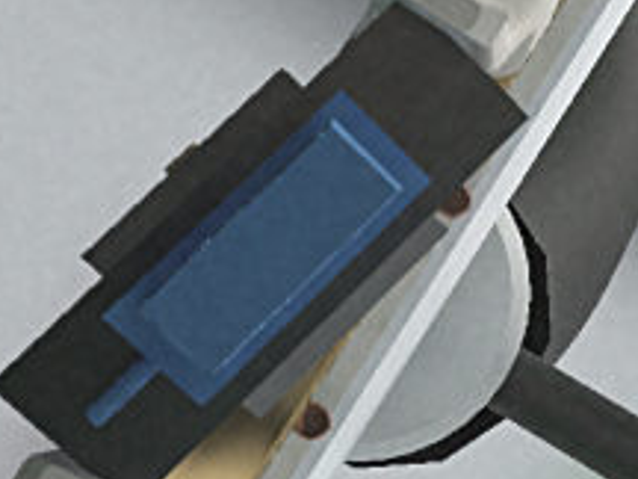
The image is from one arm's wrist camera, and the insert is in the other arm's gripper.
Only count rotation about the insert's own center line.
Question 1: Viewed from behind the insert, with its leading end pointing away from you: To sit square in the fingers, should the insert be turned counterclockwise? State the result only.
No

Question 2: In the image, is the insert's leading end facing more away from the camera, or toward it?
Toward

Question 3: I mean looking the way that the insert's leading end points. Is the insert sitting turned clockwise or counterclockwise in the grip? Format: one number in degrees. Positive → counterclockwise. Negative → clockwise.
13
